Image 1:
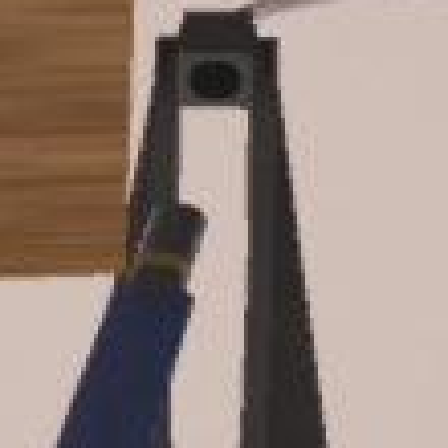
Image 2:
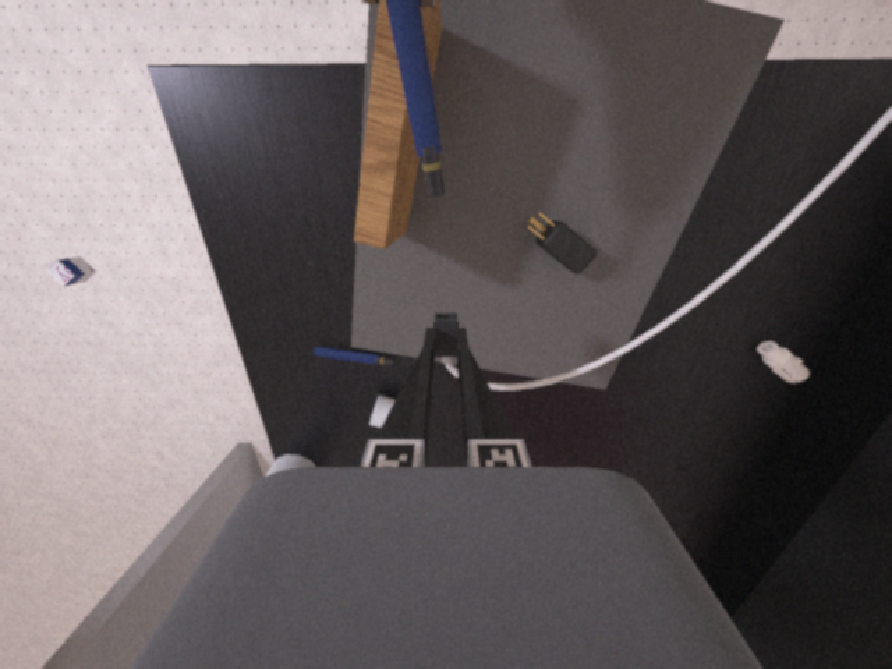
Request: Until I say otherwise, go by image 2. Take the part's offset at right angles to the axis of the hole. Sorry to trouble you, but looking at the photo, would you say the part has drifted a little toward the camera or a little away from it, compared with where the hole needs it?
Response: away
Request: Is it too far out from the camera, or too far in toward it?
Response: Too far out from the camera, 1 mm.
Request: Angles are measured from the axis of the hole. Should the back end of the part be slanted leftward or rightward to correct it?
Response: It should be slanted rightward.
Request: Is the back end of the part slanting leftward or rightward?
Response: It slants leftward.
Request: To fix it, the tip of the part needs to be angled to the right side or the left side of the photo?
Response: It needs to be angled to the left side.
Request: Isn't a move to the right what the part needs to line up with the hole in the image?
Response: Yes
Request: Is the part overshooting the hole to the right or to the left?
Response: left
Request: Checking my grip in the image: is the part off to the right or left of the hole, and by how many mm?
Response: Left, 4 mm
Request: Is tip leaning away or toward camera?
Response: away
